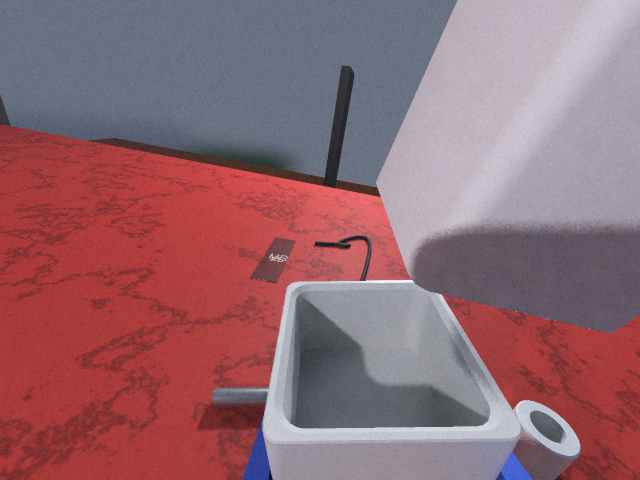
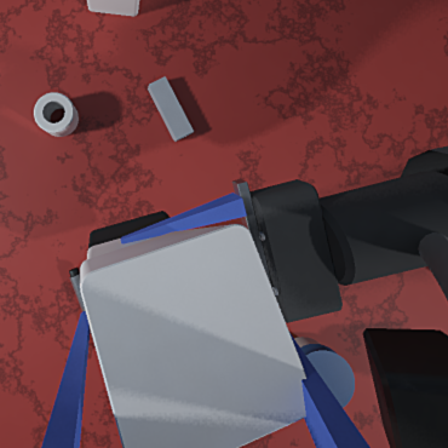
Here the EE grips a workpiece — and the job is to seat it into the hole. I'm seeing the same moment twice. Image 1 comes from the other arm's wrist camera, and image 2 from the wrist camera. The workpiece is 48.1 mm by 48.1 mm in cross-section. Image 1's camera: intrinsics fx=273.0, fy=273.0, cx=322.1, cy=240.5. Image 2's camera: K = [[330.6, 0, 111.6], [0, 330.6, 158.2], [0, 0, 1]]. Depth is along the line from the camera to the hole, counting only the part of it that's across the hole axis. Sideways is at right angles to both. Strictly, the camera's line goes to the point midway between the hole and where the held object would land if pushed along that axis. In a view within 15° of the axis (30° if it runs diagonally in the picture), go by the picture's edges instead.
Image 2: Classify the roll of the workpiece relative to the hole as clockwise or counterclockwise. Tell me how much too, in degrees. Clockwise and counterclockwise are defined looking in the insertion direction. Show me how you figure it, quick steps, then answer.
Across its leading end, its midline runs from (94, 319) to (198, 282)
Matched to the hole, that would run from (93, 319) to (198, 282)
So it's rolled about 0°
Answer: 0°
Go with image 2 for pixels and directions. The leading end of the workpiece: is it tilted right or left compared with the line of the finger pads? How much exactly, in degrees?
left, 8°
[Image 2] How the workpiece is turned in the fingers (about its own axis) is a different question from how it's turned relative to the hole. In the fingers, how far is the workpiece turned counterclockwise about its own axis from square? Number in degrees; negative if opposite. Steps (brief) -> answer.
Across its leading end, its midline runs from (94, 319) to (198, 282)
Square in the fingers, that would run from (91, 301) to (202, 299)
So it's rolled about 17° counterclockwise
Answer: 17
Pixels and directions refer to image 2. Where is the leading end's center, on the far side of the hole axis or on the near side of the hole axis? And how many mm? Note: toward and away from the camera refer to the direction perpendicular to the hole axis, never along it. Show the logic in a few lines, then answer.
Image 2: leading end at (147, 300), hole at (152, 309)
Image 1: leading end at (470, 241), hole at (372, 336)
Let g be the gap along the axis, d the offset away from image 2's camera, and s the offset to the right in image 2
s ≈ -1.0 mm
In image 2 it looks -3.7 mm out along the axis: 0.51 g + 0.86 d = -3.7
In image 1 it looks 27.6 mm out along the axis: 0.69 g - 0.16 d - 0.7 s = 27.6
Solving: g = 33.4 mm, d = -24.1 mm
Answer: near side, 24.1 mm
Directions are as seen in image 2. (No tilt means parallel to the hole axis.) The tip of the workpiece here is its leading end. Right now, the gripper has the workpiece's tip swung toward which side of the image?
Left
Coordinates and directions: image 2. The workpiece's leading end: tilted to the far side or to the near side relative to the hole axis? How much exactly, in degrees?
far side, 18°
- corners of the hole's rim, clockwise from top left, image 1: (296, 286), (426, 285), (503, 421), (278, 424)
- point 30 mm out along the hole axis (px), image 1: (380, 254)
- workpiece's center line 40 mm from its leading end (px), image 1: (602, 71)
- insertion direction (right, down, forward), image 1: [0.01, 0.89, 0.46]
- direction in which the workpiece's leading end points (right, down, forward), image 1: [-0.29, 0.77, 0.57]
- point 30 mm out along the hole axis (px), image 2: (162, 345)
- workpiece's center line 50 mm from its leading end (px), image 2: (181, 330)
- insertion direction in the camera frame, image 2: [-0.03, -0.09, 1.00]
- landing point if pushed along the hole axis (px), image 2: (139, 268)
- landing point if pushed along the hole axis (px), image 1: (446, 332)
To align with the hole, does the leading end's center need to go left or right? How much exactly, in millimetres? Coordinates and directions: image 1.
left, 21.6 mm
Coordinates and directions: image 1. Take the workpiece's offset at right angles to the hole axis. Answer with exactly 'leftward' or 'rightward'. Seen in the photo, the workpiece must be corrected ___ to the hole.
leftward
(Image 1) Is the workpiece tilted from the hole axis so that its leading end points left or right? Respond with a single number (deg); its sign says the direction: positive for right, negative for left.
-20
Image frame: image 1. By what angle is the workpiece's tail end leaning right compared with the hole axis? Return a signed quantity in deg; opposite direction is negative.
20
